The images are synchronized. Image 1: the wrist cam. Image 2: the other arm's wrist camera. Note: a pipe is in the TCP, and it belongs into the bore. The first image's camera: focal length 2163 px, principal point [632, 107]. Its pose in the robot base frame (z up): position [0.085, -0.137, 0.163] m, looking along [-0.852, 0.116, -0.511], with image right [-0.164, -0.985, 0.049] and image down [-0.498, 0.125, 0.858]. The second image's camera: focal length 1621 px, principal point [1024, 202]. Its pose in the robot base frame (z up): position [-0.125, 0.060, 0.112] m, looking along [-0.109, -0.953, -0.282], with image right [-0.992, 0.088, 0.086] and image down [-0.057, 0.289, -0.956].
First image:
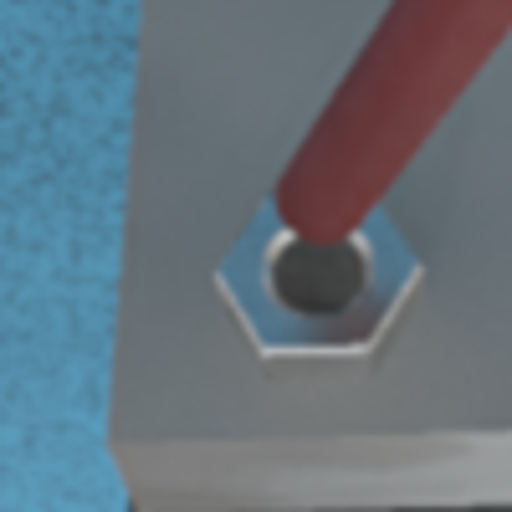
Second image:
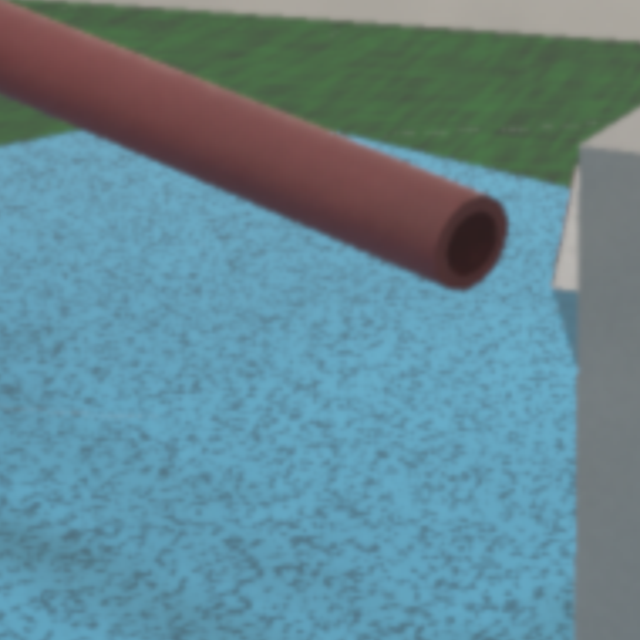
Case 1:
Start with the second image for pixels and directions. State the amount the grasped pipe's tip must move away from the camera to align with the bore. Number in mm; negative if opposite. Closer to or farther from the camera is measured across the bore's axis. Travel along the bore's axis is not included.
-2
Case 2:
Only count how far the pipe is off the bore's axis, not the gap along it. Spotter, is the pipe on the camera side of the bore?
No
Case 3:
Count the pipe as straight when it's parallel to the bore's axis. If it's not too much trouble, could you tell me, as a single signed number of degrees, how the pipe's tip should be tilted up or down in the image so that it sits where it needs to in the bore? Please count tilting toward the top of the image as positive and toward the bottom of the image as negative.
+13°
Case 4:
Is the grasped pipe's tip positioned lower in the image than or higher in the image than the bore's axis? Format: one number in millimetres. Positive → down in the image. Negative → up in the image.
1
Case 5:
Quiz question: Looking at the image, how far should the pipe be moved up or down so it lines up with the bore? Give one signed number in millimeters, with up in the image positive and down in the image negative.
+1 mm
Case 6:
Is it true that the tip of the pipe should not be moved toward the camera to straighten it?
Yes
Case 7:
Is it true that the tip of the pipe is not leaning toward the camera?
No
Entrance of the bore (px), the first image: [318, 268]
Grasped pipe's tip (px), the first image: [320, 200]
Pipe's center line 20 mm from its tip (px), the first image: [377, 120]
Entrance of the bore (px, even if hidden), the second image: [595, 248]
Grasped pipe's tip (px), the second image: [472, 243]
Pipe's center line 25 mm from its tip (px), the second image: [274, 160]
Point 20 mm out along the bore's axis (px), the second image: [379, 222]
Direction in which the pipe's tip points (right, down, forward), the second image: [0.88, 0.31, -0.36]
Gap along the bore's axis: 12 mm
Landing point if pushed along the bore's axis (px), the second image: [600, 259]
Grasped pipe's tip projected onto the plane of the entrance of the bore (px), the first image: [330, 256]
